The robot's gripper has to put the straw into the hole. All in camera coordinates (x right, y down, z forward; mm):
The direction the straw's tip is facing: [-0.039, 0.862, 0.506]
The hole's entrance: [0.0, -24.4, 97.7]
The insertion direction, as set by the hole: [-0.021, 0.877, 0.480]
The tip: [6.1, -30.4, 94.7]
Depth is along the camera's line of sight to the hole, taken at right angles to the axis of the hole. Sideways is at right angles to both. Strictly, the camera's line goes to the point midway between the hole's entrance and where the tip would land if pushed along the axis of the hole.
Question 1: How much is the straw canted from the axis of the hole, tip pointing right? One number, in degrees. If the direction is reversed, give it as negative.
-1.1
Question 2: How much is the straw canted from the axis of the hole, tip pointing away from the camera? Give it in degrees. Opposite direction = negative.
1.7
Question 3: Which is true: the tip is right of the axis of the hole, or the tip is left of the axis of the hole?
Right
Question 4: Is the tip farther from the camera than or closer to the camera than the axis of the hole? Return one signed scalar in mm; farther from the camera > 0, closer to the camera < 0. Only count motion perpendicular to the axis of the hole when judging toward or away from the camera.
0.5
